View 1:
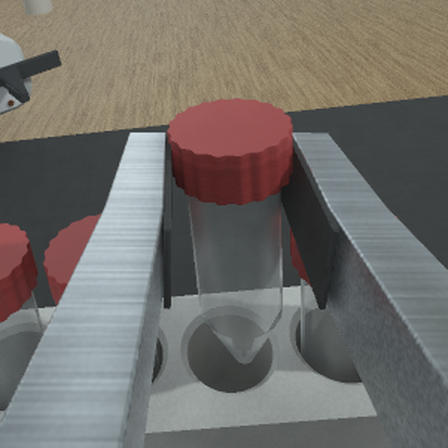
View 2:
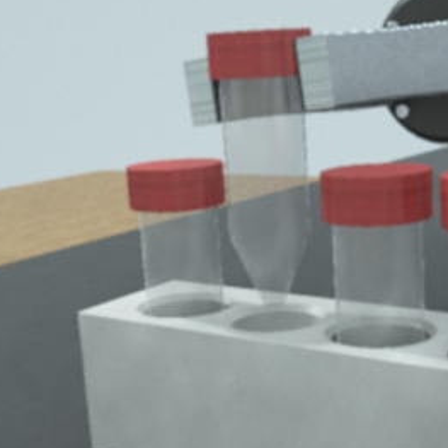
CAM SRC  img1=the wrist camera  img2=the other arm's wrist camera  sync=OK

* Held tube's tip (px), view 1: [244, 354]
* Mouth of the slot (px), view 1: [229, 346]
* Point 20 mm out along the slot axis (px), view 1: [224, 295]
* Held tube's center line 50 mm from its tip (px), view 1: [234, 210]
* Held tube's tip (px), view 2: [274, 304]
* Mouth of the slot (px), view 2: [276, 317]
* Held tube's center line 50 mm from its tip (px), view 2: [263, 121]
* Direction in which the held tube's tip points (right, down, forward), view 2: [0.05, 0.97, 0.24]
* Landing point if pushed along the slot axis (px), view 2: [274, 311]
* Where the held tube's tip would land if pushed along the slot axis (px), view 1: [244, 359]
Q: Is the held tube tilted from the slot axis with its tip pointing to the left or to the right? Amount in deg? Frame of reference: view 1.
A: 0°
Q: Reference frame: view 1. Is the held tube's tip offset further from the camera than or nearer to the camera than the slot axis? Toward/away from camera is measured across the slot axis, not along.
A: Nearer
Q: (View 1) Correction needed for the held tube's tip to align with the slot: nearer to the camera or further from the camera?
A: Further
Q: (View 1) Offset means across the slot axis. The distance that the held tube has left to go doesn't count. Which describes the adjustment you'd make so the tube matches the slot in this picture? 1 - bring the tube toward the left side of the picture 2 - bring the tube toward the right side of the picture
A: 1
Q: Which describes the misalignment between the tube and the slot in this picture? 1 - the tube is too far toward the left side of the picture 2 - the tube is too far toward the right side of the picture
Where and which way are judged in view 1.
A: 2
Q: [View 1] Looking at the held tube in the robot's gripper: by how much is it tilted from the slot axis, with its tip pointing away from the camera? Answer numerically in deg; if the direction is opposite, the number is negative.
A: 0
